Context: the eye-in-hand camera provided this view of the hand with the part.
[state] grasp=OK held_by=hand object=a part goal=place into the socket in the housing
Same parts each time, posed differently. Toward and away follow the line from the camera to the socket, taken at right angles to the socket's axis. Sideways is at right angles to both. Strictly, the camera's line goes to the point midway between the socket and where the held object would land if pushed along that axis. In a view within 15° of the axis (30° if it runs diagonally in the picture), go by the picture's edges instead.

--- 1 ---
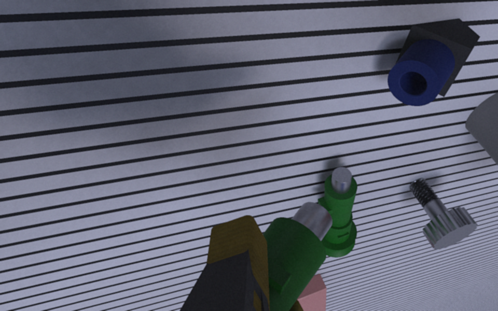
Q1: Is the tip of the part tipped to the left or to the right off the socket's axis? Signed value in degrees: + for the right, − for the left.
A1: 0
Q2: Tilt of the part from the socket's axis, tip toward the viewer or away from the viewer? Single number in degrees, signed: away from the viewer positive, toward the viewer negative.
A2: 0
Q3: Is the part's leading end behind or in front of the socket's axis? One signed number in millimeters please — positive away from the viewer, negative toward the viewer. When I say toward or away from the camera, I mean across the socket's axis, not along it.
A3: 0.0
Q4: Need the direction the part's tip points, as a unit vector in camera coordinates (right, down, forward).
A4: [0.58, -0.59, 0.56]
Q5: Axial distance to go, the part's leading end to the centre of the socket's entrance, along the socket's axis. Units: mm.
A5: 60.2 mm

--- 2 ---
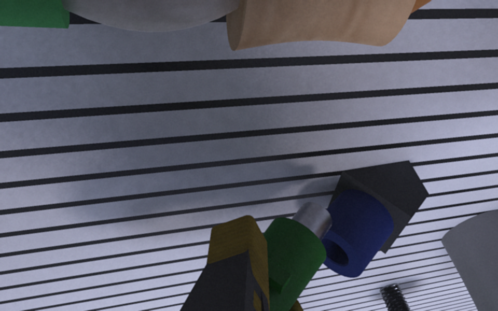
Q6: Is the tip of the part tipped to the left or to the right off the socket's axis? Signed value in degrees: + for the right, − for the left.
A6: -5
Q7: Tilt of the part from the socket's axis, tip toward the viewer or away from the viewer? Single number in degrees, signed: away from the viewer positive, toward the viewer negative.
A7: +2
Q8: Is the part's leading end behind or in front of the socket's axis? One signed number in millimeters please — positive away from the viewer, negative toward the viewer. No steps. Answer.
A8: -9.3
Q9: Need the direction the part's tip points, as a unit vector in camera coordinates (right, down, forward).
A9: [0.58, -0.59, 0.56]
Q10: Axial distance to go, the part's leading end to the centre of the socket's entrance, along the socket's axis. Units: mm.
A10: 0.5 mm

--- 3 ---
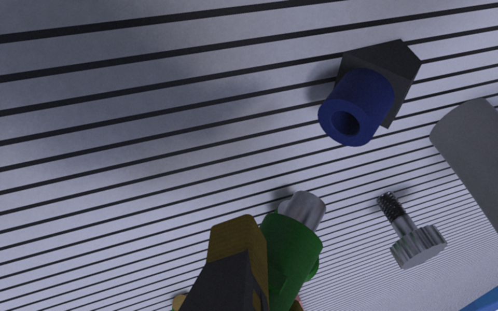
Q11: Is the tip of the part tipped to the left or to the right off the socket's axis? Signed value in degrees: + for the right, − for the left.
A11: -4
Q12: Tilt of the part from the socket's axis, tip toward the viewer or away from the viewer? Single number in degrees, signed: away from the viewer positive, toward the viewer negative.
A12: -5
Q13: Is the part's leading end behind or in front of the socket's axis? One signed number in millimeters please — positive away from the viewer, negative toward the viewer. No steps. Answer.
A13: -3.5
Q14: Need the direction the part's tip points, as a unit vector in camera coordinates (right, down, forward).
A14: [0.50, -0.73, 0.47]
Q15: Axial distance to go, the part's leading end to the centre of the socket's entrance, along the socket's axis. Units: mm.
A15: 28.1 mm

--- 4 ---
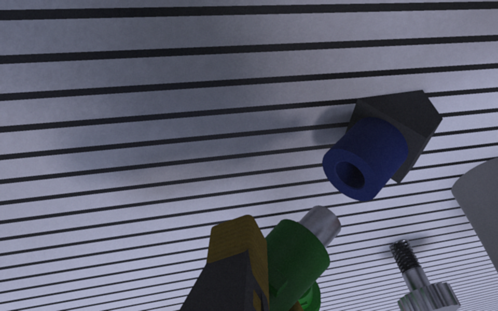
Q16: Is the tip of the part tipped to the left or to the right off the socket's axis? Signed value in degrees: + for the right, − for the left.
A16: +1
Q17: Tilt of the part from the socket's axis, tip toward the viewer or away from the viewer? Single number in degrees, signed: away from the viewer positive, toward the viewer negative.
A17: -1
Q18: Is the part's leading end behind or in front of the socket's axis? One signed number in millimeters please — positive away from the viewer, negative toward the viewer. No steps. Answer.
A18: -2.6
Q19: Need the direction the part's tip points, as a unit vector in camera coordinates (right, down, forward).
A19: [0.68, -0.56, 0.48]
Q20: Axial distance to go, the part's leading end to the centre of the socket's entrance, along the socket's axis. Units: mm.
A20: 15.1 mm

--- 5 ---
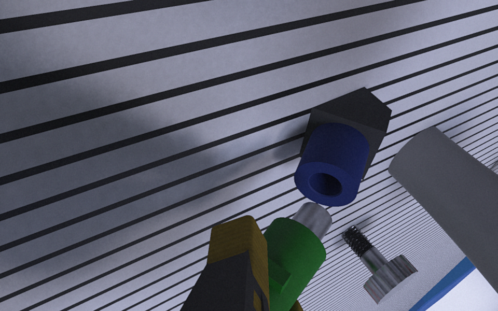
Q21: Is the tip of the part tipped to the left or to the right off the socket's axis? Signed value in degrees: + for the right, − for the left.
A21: +14
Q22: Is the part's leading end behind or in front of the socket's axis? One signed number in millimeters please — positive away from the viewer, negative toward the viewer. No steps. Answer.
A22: -1.9
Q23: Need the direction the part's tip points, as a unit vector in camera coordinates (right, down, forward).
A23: [0.58, -0.59, 0.56]
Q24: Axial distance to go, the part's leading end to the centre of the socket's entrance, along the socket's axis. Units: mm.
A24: 10.4 mm

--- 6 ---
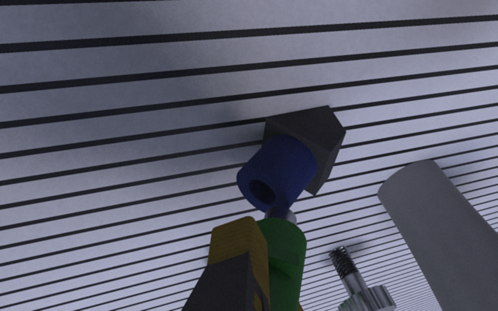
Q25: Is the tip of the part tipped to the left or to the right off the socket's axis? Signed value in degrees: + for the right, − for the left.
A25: -15
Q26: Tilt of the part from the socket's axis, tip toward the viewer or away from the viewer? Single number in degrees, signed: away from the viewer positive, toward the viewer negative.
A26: +25
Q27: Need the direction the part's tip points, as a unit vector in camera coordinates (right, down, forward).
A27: [0.18, -0.48, 0.86]
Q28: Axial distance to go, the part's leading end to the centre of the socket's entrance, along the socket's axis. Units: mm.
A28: 3.8 mm

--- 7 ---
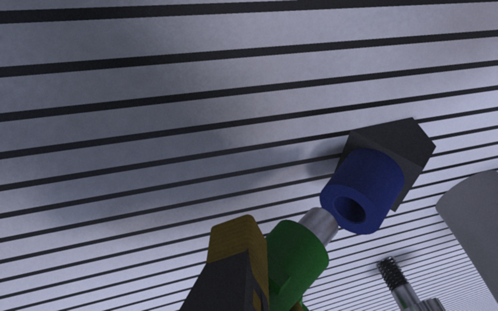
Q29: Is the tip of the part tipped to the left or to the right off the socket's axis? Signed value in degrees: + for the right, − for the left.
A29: +5
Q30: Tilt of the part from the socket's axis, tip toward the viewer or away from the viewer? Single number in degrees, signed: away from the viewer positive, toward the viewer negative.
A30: 0
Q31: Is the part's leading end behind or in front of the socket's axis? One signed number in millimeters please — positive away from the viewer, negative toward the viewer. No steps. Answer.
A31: -3.0
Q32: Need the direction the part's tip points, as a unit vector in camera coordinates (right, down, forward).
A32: [0.65, -0.53, 0.54]
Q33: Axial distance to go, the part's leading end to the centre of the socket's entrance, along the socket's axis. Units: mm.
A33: 8.5 mm

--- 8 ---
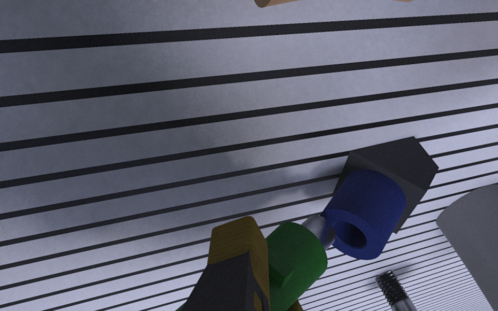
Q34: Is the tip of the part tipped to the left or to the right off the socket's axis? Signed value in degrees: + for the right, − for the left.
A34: +8
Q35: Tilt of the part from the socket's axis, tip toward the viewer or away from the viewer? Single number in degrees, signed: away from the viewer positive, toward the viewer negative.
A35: +10
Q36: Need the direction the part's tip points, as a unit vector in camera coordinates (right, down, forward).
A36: [0.65, -0.39, 0.66]
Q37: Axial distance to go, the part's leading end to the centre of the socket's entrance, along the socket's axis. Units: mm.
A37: 3.0 mm
